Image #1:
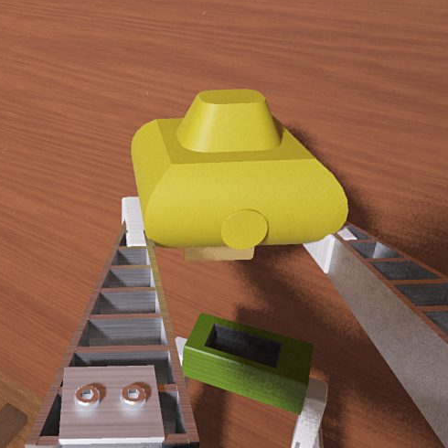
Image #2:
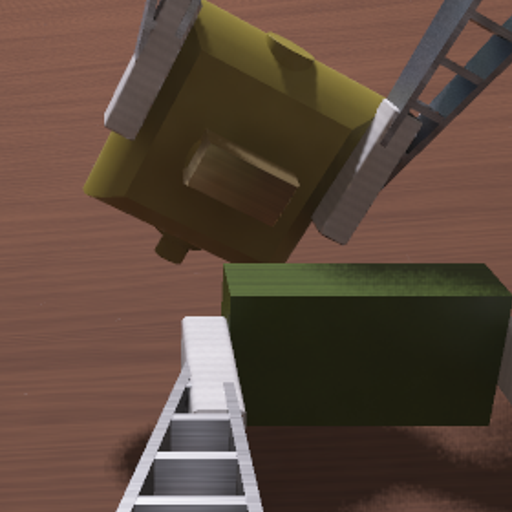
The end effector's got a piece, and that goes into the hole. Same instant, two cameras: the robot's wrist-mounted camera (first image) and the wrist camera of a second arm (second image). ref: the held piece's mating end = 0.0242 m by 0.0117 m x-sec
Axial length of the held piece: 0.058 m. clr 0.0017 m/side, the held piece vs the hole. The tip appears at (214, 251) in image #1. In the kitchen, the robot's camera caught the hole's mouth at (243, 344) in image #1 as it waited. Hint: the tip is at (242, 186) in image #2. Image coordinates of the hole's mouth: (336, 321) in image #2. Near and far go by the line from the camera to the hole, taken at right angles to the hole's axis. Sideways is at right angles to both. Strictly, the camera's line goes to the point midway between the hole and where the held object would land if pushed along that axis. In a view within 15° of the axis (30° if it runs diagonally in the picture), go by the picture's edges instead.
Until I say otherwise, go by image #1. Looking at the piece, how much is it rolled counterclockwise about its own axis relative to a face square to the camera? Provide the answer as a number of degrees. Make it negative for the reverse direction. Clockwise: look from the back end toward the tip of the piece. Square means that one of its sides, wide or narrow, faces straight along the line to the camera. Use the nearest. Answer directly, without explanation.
15
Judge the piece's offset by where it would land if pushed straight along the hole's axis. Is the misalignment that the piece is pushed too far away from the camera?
No
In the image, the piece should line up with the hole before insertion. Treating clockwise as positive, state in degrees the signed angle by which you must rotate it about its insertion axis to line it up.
+27°
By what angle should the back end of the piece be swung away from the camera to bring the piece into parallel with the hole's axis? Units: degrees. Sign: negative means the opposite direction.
3
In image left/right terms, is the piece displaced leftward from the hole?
Yes
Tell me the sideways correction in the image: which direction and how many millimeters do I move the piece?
Right, 15 mm
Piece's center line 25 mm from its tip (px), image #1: (221, 191)
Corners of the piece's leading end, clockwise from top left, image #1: (181, 244), (242, 242), (250, 259), (186, 261)
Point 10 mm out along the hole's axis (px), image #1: (246, 325)
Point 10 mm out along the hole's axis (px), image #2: (326, 300)
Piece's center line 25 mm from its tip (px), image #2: (232, 151)
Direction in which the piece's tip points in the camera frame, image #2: [0.00, 0.51, -0.86]
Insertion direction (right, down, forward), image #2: [0.00, 0.45, -0.89]
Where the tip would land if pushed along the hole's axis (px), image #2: (268, 262)
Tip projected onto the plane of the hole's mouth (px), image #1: (203, 352)
